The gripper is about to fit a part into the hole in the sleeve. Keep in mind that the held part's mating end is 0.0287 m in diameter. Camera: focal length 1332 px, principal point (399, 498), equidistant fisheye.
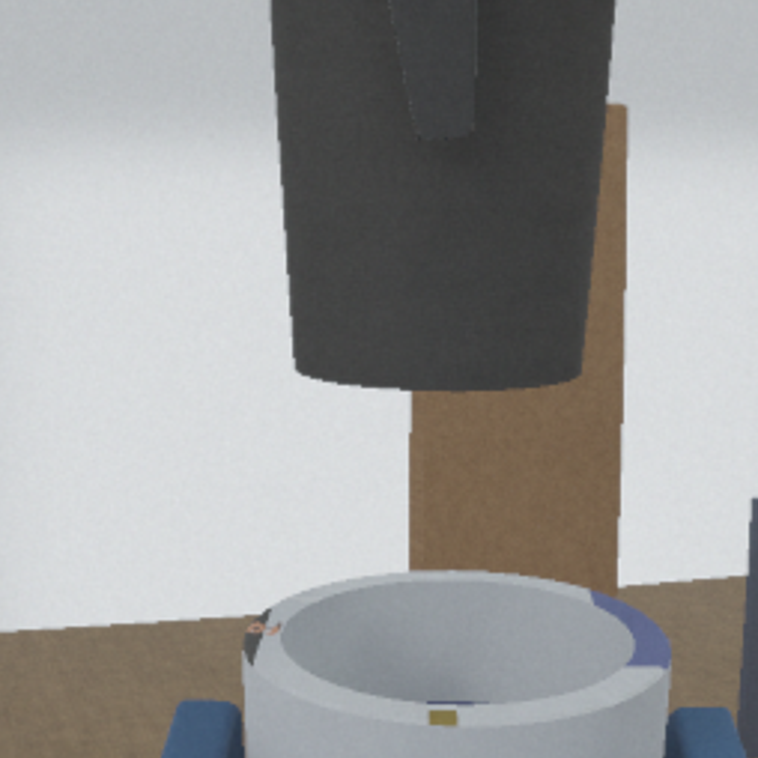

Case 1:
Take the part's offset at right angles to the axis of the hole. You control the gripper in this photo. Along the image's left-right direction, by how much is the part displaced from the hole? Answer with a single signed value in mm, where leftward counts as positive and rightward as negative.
+3 mm

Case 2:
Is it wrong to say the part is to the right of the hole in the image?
Yes

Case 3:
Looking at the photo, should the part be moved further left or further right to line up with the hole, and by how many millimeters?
Further right, 3 mm
